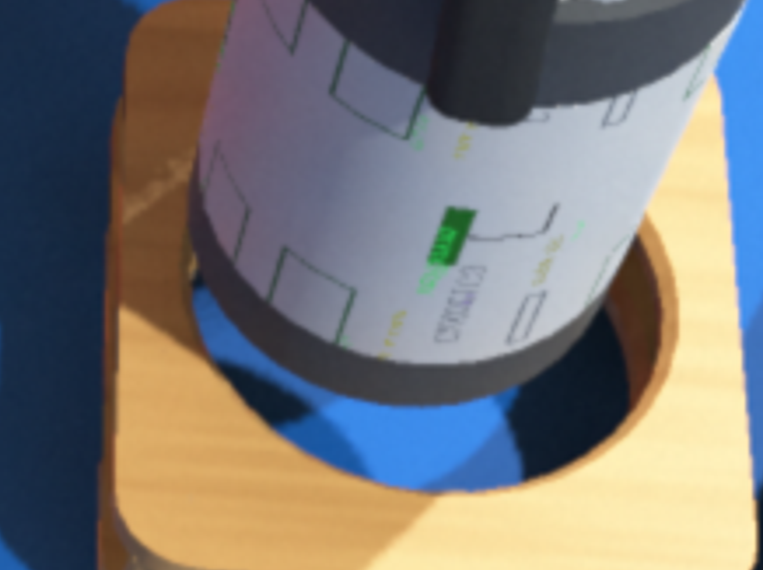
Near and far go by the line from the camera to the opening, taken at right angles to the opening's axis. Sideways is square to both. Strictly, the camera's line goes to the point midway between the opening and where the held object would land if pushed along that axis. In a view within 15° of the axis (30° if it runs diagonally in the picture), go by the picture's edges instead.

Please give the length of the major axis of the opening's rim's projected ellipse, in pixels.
478

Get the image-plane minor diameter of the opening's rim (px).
377

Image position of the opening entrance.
(428, 284)

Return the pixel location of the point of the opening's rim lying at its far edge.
(484, 109)

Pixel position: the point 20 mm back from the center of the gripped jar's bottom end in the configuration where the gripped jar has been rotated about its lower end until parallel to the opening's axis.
(422, 143)

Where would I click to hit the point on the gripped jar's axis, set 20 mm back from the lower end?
(421, 157)

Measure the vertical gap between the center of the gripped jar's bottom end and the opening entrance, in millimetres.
14.0

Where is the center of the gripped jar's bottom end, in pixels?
(397, 223)

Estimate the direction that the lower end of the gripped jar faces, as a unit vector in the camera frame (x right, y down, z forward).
[0.03, 0.43, 0.90]

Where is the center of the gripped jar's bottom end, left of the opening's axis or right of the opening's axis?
left

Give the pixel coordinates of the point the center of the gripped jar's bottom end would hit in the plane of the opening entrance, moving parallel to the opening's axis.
(381, 276)

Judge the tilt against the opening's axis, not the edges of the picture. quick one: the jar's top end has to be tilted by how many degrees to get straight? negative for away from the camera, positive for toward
-7°

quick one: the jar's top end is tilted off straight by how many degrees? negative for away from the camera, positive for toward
+7°
